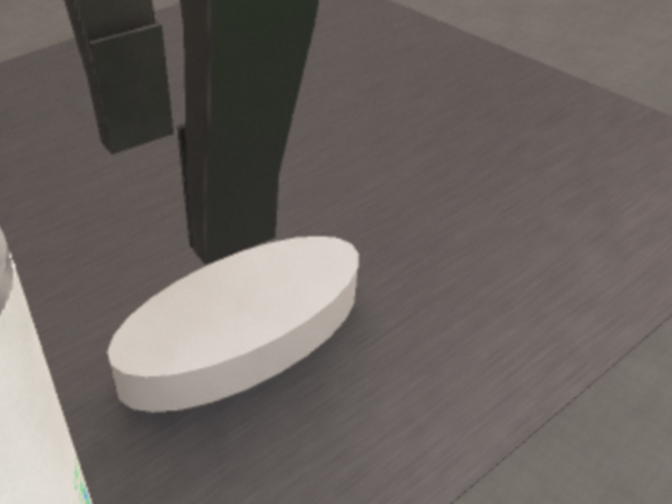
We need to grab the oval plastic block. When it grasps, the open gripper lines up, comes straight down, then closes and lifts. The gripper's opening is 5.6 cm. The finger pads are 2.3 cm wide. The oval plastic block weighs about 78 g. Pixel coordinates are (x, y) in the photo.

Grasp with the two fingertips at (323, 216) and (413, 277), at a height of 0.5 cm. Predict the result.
The fingers miss it, and close on air.
